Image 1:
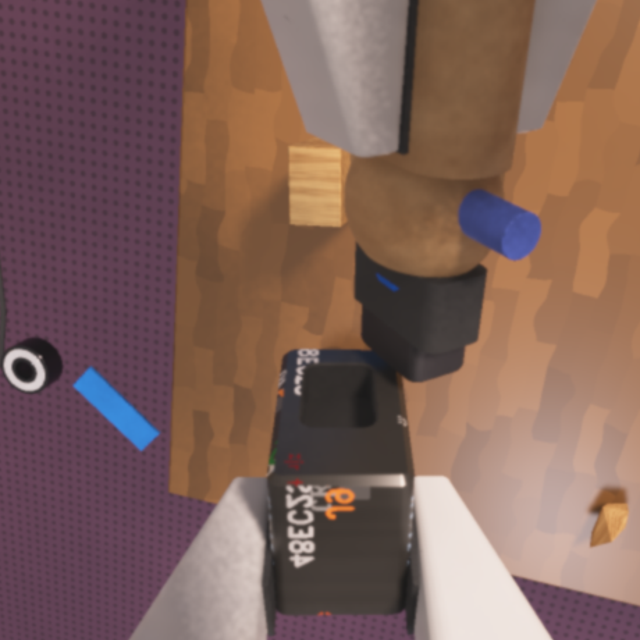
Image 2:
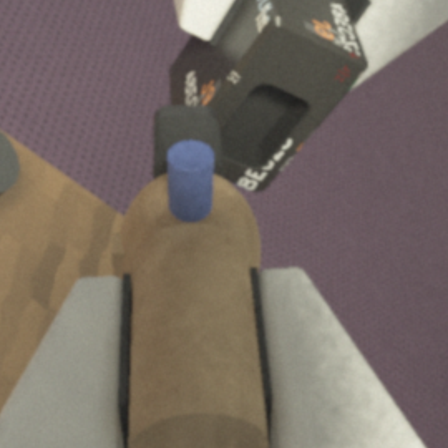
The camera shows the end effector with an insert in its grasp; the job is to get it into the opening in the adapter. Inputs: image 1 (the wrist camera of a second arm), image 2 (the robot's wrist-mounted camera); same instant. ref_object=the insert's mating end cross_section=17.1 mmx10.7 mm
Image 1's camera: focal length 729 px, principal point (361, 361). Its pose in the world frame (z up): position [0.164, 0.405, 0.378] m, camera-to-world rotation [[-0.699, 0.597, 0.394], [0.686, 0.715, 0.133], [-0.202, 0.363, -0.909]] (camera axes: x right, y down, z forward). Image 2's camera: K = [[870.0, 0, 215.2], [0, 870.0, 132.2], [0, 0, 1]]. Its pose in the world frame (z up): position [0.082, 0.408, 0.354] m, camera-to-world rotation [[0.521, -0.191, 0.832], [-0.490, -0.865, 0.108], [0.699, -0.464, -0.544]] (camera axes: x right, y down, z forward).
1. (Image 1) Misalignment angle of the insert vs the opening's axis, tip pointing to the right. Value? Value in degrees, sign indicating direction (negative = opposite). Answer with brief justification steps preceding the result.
Tip at (410, 353)
50 mm back along its center line: (436, 20)
If it were straight, that would be at (430, 19)
The difference has a component of 6.5 px to the right
At about 7.79 px/mm, that's 6.5 / 7.79 = 0.8 mm
Its back end leans asin(0.8 / 50) = 1° that way, so its tip points to the left
Answer: -1
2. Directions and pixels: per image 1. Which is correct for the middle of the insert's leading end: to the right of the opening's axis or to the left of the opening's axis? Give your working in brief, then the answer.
Tip at (410, 353), opening at (338, 392)
Gap along the axis ≈ 3.4 mm
Pushed straight in, it lands at (409, 370)
Its miss has a component of 69.8 px to the right
Scale that way ≈ 6.13 px/mm
Offset = 69.8 / 6.13 = 11.4 mm
Answer: Right
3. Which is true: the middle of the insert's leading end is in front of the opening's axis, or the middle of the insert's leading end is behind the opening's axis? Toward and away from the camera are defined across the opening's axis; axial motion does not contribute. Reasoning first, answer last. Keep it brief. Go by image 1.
Image 1: tip at (410, 353), opening at (338, 392)
Image 2: tip at (185, 142), opening at (259, 128)
Let g be the gap along the axis, d the offset away from image 1's camera, and s the offset to the right in image 1
s ≈ 11.4 mm
In image 1 it looks 6.5 mm out along the axis: 0.83 g + 0.56 d - 0.03 s = 6.5
In image 2 it looks -13.2 mm across the axis (right is positive): -0.68 d - 0.73 s = -13.2
Solving: g = 3.4 mm, d = 7.2 mm
Answer: Behind
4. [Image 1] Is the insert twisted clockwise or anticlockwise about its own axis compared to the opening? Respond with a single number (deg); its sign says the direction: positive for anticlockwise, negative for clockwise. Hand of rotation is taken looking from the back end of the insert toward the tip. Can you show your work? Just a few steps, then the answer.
Across its tip, its midline runs from (384, 360) to (435, 345)
Matched to the opening, that would run from (379, 352) to (441, 353)
So it's rolled about 30° anticlockwise
Answer: 30
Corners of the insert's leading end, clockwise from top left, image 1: (358, 338), (408, 324), (465, 368), (412, 385)
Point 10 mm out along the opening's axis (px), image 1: (338, 338)
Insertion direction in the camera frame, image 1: [-0.02, 0.85, 0.53]
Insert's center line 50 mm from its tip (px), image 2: (194, 388)
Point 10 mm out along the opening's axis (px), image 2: (265, 166)
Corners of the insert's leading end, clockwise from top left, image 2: (155, 105), (215, 104), (213, 176), (156, 177)
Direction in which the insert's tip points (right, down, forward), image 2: [-0.05, -0.63, 0.77]
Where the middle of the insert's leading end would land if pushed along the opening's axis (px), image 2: (184, 129)
